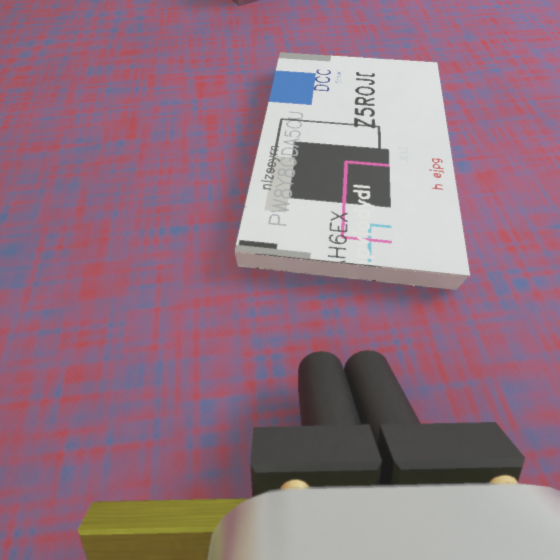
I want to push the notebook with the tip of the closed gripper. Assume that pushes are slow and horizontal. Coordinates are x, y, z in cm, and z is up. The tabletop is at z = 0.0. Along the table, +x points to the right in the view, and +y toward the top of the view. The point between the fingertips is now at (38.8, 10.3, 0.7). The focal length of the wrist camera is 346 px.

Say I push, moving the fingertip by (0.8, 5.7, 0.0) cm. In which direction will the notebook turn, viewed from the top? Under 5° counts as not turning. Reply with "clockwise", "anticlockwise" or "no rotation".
no rotation
